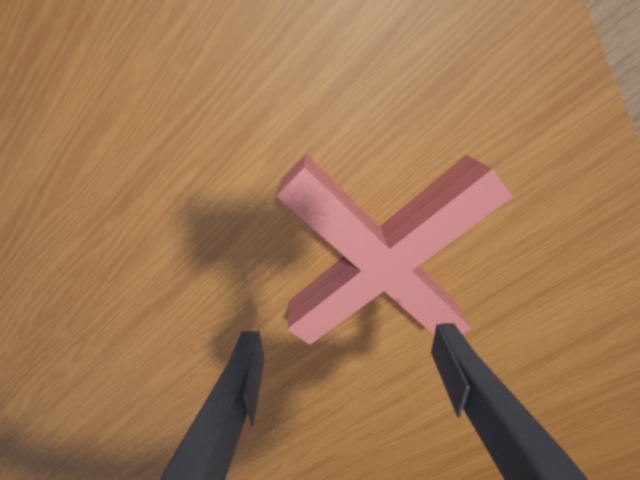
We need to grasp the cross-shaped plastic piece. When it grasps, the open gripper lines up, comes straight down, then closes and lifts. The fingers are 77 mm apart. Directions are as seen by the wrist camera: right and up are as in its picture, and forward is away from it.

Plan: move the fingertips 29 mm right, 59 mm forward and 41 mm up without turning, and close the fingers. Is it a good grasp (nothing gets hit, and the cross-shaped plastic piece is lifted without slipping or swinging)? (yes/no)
yes

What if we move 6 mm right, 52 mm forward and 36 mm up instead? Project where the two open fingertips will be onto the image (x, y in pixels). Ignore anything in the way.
[287, 258] and [411, 253]

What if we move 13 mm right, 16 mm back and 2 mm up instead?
[287, 354] and [480, 347]

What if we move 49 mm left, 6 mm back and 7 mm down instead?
[146, 367] and [325, 360]

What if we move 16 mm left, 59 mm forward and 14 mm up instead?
[254, 291] and [374, 287]
